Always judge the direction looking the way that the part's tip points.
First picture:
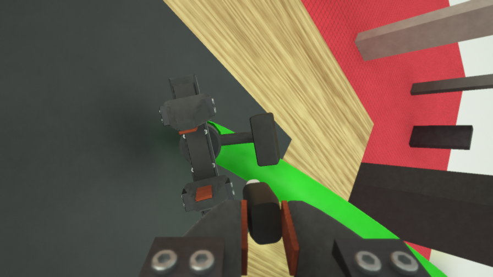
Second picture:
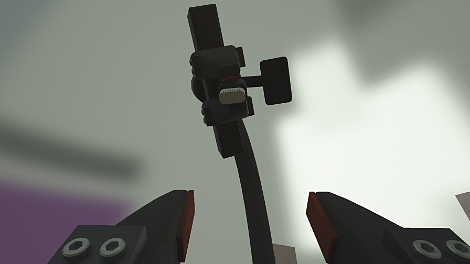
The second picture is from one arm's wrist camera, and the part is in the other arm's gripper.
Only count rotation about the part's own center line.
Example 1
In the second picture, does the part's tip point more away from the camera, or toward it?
Toward
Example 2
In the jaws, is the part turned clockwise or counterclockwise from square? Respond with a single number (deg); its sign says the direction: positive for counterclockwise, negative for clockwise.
6.1
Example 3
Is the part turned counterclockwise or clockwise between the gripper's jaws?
Counterclockwise
